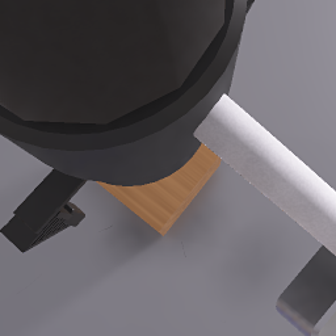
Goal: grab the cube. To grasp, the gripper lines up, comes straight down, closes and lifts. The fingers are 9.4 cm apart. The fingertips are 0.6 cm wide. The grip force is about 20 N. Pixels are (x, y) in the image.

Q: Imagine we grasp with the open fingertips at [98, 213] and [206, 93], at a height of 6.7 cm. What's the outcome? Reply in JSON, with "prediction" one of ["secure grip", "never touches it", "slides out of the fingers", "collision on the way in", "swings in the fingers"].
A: {"prediction": "never touches it"}
